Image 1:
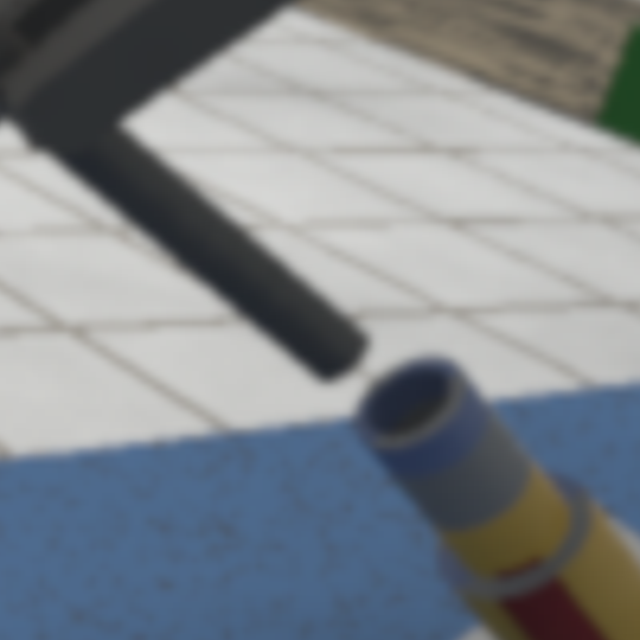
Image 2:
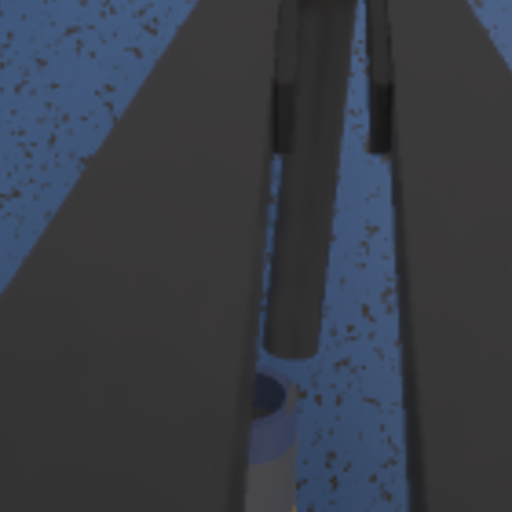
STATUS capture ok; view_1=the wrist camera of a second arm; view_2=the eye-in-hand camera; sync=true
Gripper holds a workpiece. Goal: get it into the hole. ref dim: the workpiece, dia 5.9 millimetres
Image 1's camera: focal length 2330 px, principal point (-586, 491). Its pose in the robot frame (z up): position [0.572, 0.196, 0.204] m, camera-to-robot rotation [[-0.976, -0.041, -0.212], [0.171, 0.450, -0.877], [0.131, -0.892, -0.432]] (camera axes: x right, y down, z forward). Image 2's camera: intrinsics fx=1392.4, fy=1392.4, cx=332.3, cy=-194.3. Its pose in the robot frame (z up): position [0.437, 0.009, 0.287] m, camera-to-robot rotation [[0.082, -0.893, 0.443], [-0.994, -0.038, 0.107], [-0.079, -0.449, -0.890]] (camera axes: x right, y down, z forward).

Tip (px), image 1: (341, 356)
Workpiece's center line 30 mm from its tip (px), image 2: (322, 58)
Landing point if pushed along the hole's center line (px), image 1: (370, 392)
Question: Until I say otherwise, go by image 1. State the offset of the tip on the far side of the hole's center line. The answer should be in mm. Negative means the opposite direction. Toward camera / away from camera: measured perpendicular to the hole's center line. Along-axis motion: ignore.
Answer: 3.9
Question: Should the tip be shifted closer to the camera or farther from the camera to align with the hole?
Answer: Closer
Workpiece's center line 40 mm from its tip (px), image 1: (22, 87)
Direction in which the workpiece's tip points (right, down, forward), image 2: [-0.11, 0.99, 0.08]
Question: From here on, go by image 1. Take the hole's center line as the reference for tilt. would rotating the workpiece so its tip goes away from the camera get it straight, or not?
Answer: yes
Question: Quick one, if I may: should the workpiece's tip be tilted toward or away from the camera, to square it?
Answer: Away
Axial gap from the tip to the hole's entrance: 5.1 mm
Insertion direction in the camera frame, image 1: [0.67, 0.60, 0.44]
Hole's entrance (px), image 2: (247, 395)
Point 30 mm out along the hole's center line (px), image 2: (247, 123)
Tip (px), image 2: (290, 346)
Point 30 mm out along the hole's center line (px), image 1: (228, 172)
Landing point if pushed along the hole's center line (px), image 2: (289, 390)
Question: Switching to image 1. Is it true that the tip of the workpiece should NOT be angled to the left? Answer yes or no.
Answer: no
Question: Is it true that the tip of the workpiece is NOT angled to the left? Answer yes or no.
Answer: yes
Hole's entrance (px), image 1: (408, 401)
